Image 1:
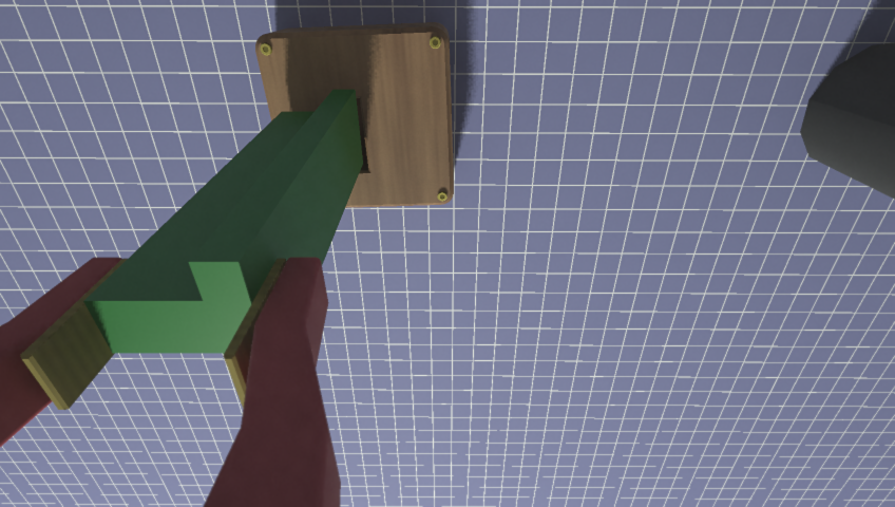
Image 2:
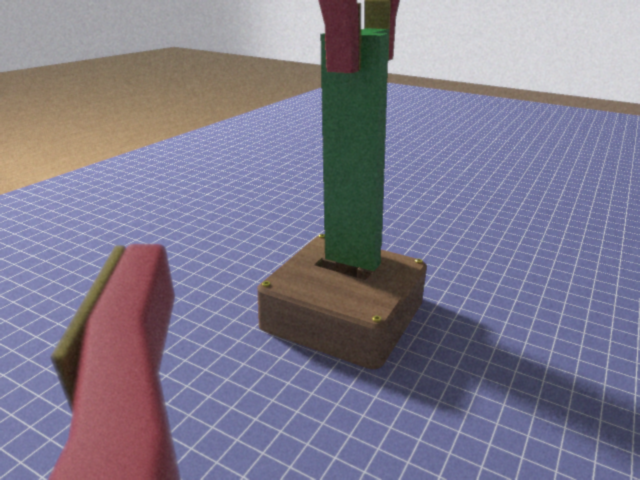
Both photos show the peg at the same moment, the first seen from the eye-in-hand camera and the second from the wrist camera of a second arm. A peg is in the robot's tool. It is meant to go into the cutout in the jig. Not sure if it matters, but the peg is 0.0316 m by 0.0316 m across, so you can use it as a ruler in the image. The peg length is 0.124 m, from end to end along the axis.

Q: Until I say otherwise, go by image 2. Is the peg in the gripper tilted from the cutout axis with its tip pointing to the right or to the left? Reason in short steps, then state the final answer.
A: Tip at [360, 253]
50 mm back along its center line: [361, 173]
If it were straight, that would be at [366, 174]
The difference has a component of 4.6 px to the left
At about 1.81 px/mm, that's 4.6 / 1.81 = 2.5 mm
Its back end leans asin(2.5 / 50) = 3° that way, so its tip points to the right
So: right
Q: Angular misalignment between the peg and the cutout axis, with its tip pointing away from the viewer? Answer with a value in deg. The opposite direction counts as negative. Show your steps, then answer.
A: If it were straight, the peg would be seen about 61° from end-on
It's seen about 62° from end-on
Its back end leans 62 - 61 = 1° away from the viewer, so its tip points toward the viewer
So: -1
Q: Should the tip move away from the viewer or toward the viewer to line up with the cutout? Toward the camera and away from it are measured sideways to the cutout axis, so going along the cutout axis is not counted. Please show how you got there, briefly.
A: Image 2: tip at [360, 253], cutout at [351, 260]
Image 1: tip at [321, 127], cutout at [327, 137]
Let g be the gap along the axis, d the offset away from image 2's camera, and s the offset to the right in image 2
s ≈ 5.5 mm
In image 2 it looks 4.2 mm out along the axis: 0.87 g + 0.49 d = 4.2
In image 1 it looks -1.6 mm out along the axis: 0.37 g + 0.86 d - 0.36 s = -1.6
Solving: g = 6.0 mm, d = -2.2 mm
So: away
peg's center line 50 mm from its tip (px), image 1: [287, 176]
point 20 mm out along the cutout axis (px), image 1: [316, 151]
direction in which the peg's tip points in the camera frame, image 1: [0.00, -0.55, 0.84]
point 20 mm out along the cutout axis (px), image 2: [353, 230]
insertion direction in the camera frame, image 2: [-0.03, 0.89, 0.46]
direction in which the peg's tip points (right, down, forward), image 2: [0.02, 0.90, 0.44]
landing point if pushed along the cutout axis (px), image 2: [360, 262]
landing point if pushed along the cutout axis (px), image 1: [325, 124]
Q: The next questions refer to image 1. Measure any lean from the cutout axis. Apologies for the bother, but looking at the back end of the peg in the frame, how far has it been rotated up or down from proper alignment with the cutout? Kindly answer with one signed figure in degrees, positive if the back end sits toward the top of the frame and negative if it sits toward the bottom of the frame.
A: -3°
